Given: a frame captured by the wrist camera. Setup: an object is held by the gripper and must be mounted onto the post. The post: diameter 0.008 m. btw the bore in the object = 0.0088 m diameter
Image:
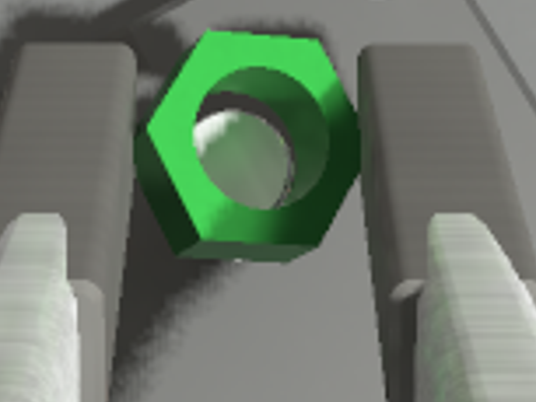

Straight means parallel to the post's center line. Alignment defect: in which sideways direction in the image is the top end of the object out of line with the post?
Right

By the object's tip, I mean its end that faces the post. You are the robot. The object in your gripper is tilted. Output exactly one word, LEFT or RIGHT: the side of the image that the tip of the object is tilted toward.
LEFT
